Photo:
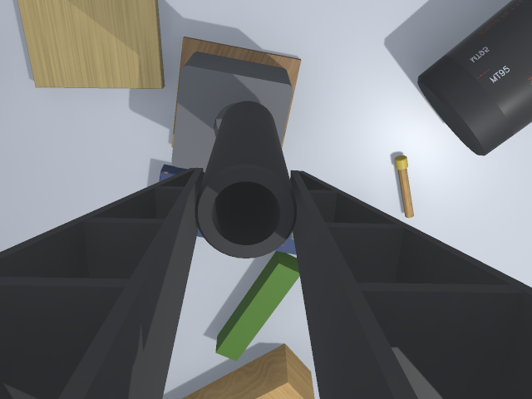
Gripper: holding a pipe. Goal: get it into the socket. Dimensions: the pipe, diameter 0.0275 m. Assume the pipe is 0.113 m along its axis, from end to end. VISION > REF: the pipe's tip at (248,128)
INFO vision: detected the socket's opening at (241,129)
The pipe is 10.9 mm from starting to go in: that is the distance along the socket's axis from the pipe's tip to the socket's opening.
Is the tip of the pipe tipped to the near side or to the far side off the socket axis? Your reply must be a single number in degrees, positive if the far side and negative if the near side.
6
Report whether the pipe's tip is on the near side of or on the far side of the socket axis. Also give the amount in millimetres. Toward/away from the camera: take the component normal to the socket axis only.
4 mm to the near side
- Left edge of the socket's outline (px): (214,126)
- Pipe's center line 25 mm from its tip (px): (247,139)
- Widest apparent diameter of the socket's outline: 54 px
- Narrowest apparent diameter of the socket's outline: 51 px
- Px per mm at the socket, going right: 1.9
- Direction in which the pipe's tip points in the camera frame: [-0.03, -0.35, 0.94]
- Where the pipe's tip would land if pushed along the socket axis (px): (248,122)
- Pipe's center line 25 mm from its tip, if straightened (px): (247,145)
